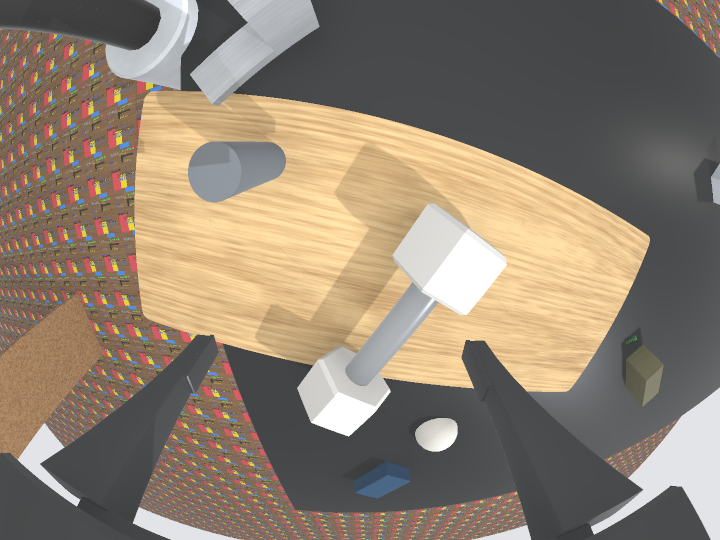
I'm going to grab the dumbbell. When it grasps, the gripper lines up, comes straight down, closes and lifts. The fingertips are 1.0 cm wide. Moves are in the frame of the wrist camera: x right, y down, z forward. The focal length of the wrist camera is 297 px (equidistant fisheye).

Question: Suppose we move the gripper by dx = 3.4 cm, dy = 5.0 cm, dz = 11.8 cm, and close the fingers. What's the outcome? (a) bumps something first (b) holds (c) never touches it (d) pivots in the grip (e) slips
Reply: a

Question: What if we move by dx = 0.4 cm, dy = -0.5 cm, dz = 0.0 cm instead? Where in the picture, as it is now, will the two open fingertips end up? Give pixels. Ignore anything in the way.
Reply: [224, 332] and [472, 335]

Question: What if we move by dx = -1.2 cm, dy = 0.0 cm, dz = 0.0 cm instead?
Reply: [193, 341] and [434, 350]

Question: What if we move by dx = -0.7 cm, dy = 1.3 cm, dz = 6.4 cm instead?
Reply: [253, 338] and [417, 342]

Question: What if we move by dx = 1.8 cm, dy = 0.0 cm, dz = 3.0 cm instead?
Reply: [274, 331] and [476, 332]

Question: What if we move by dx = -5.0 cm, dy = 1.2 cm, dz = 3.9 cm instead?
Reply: [177, 340] and [347, 352]

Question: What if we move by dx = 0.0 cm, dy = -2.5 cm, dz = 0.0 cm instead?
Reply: [214, 286] and [465, 289]

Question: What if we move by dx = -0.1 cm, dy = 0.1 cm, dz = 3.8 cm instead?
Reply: [245, 329] and [437, 333]

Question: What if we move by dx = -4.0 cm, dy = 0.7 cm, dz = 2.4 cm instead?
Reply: [176, 340] and [366, 352]
